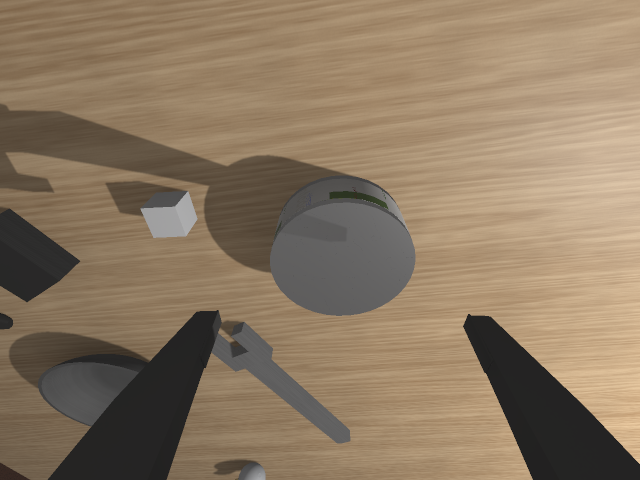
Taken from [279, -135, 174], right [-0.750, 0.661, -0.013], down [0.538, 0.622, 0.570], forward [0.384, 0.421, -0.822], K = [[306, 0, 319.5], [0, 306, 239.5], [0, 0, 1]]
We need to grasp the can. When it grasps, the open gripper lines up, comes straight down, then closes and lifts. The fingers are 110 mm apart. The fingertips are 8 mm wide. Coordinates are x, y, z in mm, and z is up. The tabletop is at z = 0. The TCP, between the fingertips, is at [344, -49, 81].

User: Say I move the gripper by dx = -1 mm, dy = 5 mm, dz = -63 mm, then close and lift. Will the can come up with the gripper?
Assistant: Yes.

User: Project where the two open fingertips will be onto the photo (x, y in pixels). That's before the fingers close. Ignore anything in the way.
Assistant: [255, 241] and [431, 243]

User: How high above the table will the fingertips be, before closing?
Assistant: 18 mm
